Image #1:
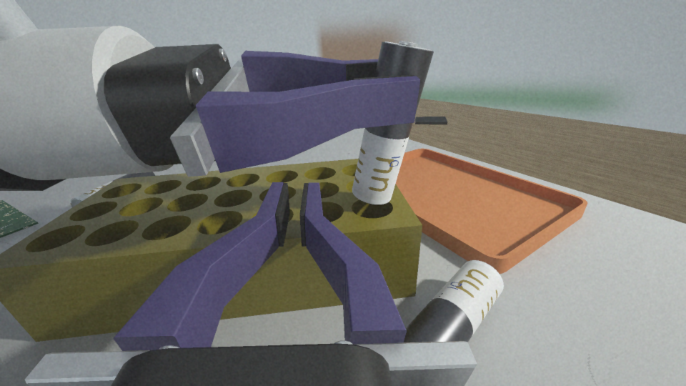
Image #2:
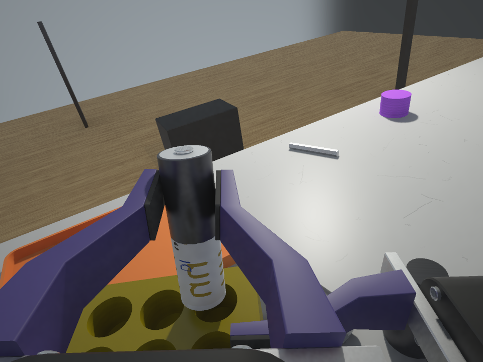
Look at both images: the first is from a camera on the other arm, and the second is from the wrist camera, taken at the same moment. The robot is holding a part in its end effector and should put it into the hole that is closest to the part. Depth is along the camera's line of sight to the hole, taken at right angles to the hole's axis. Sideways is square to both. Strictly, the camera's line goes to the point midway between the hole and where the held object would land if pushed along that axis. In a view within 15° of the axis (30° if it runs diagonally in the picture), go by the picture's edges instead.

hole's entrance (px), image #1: (372, 207)
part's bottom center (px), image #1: (371, 193)
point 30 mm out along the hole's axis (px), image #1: (372, 152)
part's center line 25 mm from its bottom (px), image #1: (382, 150)
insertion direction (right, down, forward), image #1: [0.05, 0.89, 0.46]
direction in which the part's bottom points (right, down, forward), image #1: [-0.15, 0.84, 0.51]
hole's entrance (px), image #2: (215, 301)
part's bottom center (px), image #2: (203, 294)
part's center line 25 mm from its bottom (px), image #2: (197, 249)
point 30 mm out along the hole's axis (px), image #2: (201, 258)
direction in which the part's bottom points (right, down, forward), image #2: [0.06, 0.93, 0.37]
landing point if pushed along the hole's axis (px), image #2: (206, 301)
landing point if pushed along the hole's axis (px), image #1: (371, 203)
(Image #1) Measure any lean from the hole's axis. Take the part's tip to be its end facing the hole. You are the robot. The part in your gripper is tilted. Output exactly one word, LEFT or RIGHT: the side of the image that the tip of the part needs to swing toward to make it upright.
RIGHT
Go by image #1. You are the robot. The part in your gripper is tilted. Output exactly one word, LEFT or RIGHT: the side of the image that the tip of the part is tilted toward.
LEFT
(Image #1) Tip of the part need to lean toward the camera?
Yes
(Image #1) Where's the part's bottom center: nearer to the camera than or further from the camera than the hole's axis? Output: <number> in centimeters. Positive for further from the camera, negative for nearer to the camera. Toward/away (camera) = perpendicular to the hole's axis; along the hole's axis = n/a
+0.44
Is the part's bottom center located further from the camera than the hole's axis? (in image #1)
yes
